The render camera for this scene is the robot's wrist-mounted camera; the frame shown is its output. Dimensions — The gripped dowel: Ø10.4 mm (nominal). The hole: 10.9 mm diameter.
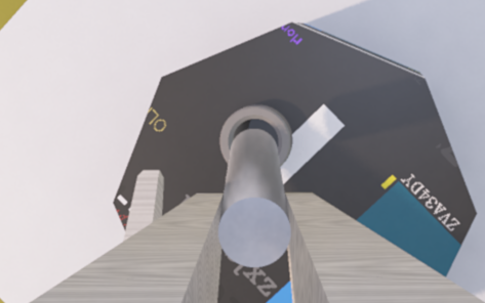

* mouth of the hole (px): [254, 142]
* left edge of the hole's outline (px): [232, 141]
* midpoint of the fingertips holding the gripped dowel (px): [254, 206]
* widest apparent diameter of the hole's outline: 47 px
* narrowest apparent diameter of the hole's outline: 45 px
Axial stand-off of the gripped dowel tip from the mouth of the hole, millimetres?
Hard to tell from nearly end-on: about 3 to 25 mm. A side view would help.
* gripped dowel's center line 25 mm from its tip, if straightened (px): [235, 169]
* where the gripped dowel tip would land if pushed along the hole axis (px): [261, 145]
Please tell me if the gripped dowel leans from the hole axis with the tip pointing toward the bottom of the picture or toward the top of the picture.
up
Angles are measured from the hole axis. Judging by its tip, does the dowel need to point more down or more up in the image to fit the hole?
down
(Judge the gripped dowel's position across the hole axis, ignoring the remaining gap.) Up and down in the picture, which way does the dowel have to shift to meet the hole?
Up
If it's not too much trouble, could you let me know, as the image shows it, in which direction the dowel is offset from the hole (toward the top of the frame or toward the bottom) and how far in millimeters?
Toward the bottom of the frame, 1 mm
